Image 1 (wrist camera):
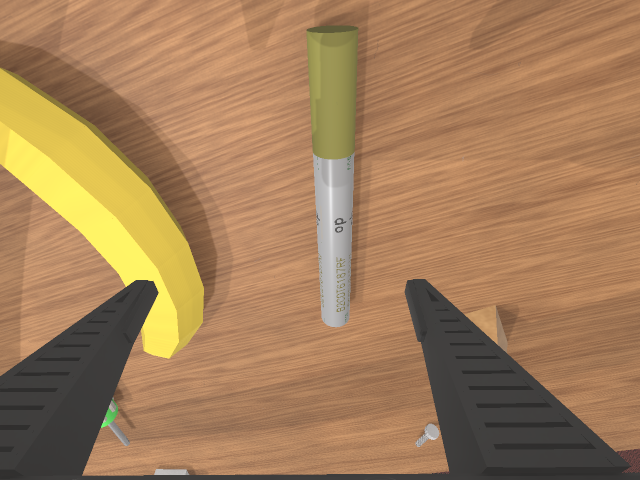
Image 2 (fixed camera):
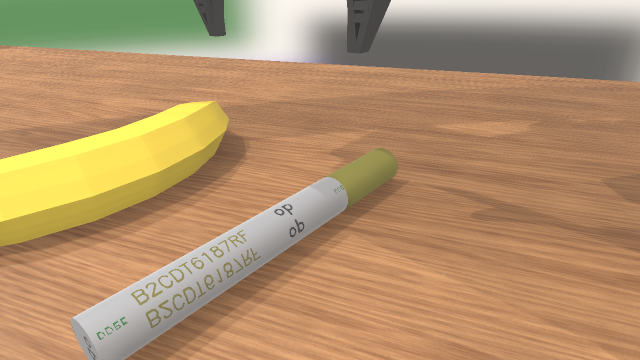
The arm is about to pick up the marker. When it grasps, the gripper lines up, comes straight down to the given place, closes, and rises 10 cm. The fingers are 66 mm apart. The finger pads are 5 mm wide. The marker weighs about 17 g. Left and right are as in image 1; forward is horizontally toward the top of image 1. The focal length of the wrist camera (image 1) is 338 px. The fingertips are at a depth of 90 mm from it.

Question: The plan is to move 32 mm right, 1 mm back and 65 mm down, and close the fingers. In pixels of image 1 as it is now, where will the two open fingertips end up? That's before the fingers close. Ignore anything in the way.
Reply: [291, 174] and [449, 174]

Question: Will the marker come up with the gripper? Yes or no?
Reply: Yes
